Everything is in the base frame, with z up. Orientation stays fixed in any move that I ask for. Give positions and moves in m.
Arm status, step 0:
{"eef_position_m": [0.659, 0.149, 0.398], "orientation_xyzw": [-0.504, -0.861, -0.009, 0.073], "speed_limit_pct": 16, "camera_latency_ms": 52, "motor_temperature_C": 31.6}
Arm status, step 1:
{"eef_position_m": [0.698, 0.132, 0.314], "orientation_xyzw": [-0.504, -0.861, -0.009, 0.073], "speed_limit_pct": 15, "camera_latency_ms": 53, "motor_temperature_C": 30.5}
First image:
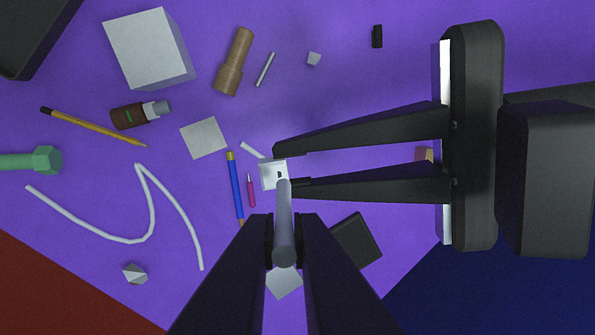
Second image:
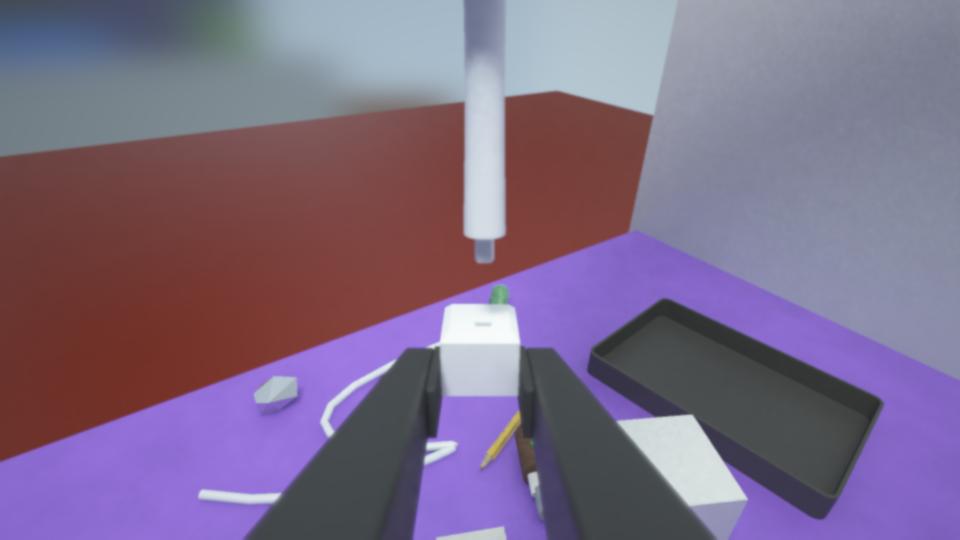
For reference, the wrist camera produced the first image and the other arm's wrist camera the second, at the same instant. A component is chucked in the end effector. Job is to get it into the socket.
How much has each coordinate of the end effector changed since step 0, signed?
[0.039, -0.017, -0.084]
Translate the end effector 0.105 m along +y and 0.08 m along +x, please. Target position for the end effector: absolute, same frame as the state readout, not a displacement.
[0.778, 0.237, 0.314]
